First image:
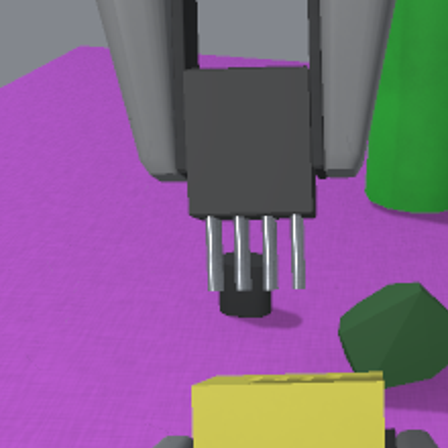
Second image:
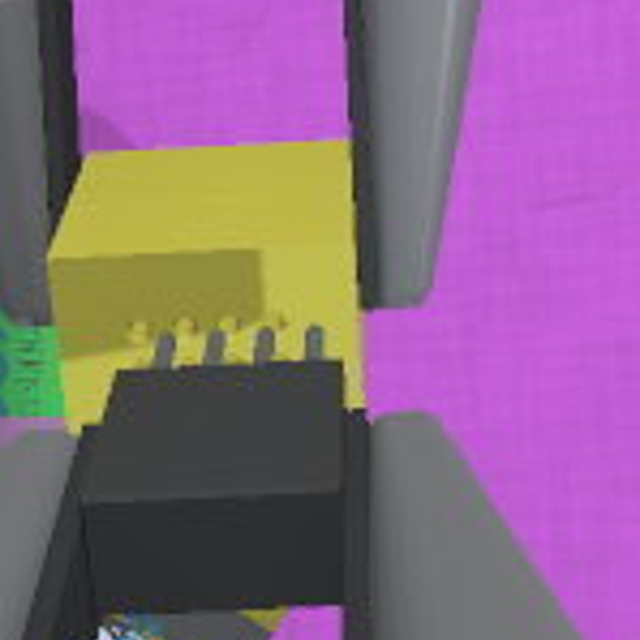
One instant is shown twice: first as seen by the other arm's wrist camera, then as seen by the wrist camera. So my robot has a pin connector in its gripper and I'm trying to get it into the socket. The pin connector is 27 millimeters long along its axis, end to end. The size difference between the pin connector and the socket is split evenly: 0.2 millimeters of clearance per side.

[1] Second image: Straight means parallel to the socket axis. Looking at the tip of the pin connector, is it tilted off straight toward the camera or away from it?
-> Away
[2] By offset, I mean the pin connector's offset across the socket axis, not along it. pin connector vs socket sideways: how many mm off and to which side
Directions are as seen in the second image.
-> 2.7 mm, right
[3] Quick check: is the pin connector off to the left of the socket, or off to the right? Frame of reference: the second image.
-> It's off to the right.
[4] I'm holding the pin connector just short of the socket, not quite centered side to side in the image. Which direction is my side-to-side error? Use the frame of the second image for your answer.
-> Rightward.
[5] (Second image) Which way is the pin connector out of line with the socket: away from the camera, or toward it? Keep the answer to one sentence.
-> It is out of line toward the camera.
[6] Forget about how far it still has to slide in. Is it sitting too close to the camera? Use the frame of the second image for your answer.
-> Yes
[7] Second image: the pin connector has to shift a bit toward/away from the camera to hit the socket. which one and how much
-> away, 5.4 mm
